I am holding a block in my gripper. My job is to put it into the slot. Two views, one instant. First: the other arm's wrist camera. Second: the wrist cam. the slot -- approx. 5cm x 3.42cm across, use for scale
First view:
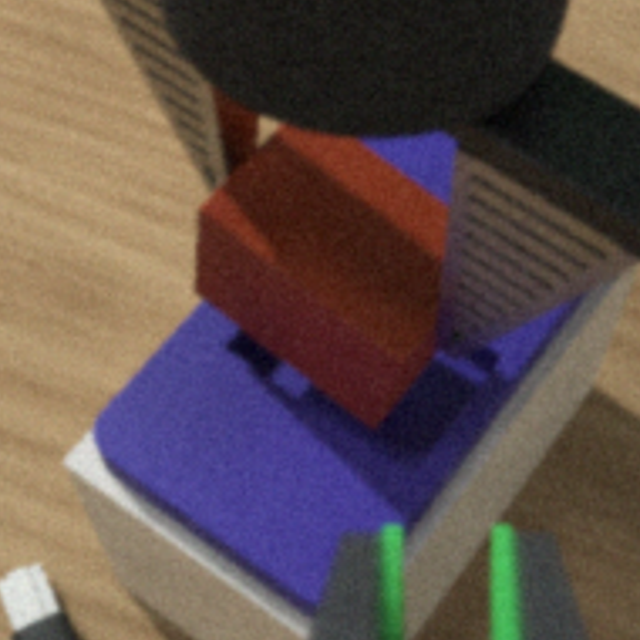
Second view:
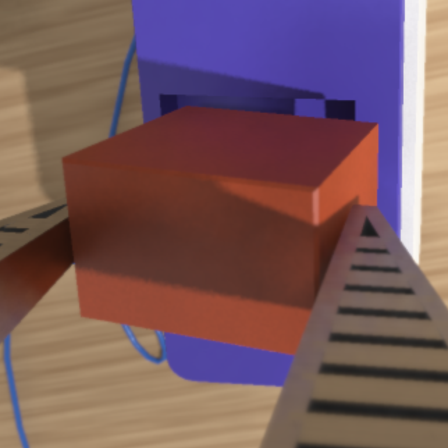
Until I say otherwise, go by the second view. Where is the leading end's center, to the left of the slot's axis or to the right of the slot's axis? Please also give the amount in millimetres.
Right, 9 mm

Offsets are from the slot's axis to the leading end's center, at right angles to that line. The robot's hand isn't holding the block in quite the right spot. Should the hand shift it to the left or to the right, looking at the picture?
It should shift it to the left.

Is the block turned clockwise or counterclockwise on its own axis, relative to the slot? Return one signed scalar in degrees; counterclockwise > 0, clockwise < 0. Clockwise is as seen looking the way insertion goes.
-1

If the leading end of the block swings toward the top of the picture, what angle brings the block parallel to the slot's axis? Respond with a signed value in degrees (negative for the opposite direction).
1

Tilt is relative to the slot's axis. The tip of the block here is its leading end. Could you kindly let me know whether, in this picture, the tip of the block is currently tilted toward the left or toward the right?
The tip is tilted toward the right.

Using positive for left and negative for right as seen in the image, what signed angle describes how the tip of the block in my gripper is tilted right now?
-8°
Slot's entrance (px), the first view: [363, 352]
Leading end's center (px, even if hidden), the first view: [329, 308]
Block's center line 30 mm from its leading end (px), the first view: [346, 246]
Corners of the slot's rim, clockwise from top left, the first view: [318, 239], [502, 356], [412, 475], [223, 347]
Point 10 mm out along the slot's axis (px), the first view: [364, 330]
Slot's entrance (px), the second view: [259, 161]
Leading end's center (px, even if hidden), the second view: [281, 177]
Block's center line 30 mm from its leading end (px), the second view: [214, 236]
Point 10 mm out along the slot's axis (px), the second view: [245, 176]
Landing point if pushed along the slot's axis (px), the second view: [293, 161]
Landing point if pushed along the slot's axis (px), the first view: [329, 331]

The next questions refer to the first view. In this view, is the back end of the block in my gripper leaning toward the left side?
No

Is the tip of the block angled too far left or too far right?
Too far left
